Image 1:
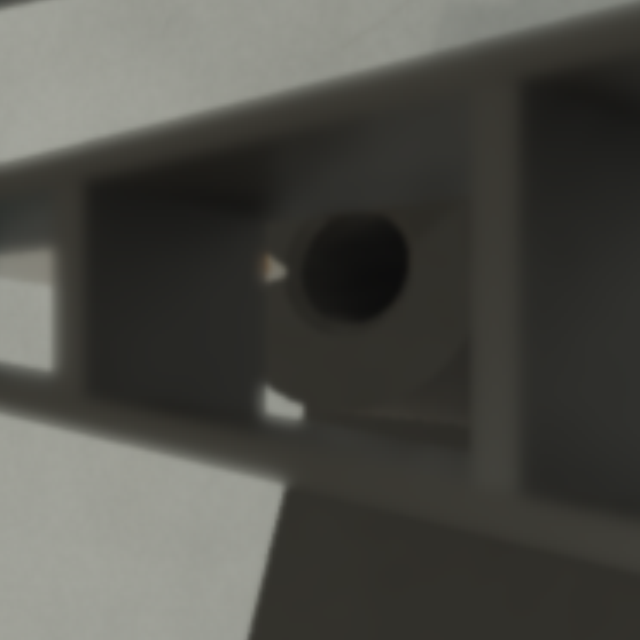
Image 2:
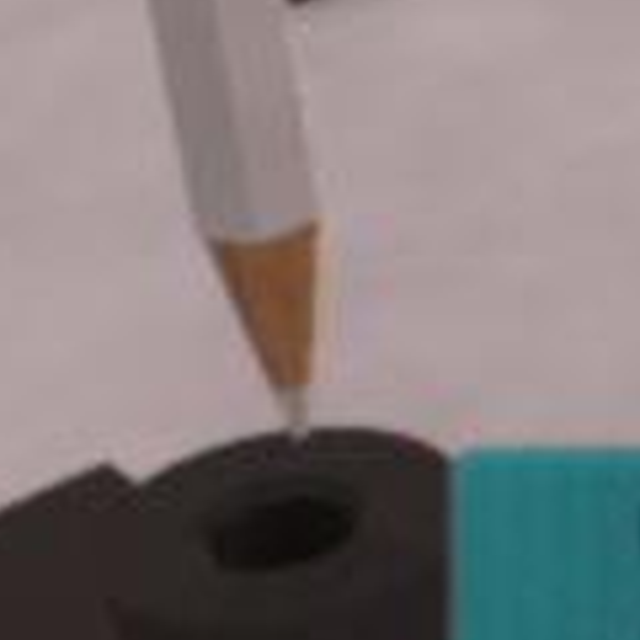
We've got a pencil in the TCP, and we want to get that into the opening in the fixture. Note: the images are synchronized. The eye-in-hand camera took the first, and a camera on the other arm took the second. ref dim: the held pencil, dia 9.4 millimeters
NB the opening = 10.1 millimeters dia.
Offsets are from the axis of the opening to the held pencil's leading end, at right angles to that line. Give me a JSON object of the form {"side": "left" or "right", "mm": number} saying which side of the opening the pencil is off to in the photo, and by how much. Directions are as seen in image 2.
{"side": "right", "mm": 2.6}
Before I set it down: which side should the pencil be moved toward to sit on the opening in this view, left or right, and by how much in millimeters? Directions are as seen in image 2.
Left, 2.6 millimeters
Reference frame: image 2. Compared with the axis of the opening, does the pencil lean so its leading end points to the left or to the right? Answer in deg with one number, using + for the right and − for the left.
0
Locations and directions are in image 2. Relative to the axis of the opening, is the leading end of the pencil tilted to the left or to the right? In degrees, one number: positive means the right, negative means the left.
0
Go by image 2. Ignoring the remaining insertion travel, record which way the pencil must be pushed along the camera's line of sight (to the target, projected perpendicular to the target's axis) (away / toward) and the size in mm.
Toward, 2.9 mm
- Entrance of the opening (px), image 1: (348, 266)
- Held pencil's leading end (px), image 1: (280, 272)
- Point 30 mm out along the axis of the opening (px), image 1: (149, 226)
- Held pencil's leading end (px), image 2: (300, 435)
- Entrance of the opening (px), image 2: (278, 521)
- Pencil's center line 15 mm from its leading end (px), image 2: (261, 232)
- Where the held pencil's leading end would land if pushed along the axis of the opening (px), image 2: (312, 493)
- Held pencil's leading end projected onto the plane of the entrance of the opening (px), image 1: (307, 276)
